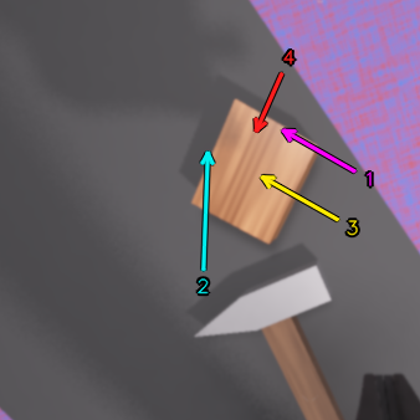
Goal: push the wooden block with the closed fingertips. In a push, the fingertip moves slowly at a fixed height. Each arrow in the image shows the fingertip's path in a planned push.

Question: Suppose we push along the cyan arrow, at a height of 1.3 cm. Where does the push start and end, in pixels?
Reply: From (203, 269) to (207, 153)

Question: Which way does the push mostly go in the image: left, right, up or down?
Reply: up

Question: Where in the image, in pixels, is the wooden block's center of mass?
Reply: (258, 175)

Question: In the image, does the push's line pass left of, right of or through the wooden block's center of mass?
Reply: Left of it

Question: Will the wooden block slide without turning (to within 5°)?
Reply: No.
